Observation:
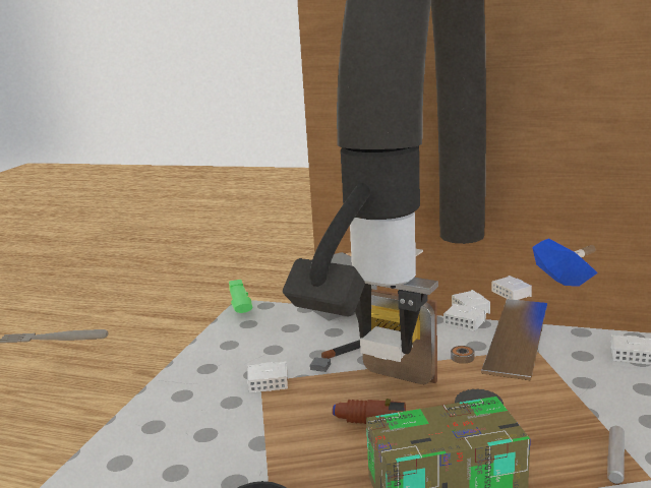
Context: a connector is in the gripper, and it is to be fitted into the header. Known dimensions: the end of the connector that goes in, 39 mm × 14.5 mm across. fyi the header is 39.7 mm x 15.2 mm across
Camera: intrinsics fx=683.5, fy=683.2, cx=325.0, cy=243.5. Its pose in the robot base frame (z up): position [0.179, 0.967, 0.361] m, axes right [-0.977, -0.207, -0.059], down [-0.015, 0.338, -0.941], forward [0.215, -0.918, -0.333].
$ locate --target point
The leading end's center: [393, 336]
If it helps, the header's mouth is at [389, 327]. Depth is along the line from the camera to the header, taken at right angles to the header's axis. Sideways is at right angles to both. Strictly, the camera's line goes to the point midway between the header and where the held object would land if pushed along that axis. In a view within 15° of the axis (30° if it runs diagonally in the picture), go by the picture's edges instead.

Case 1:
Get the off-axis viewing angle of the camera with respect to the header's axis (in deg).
37
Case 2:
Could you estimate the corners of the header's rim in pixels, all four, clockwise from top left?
[370, 316], [408, 324], [408, 338], [371, 330]
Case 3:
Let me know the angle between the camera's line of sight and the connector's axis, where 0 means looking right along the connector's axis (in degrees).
38
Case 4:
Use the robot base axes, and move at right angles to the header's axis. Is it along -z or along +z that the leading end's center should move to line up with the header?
+z
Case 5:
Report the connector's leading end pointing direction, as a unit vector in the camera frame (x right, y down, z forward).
[0.52, -0.31, 0.80]
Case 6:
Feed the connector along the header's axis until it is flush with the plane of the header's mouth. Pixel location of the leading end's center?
[394, 335]
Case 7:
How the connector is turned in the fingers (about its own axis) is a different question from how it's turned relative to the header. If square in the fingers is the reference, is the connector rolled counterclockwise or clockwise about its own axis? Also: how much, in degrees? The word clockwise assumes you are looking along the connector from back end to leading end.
0 deg
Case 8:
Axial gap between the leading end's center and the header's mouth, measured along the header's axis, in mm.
2 mm
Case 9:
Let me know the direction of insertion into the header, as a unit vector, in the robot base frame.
[-0.33, -0.94, 0.00]
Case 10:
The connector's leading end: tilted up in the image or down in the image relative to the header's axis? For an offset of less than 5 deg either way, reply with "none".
none
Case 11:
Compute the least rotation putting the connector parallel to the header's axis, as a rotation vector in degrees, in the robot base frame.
[0, 0, 0]
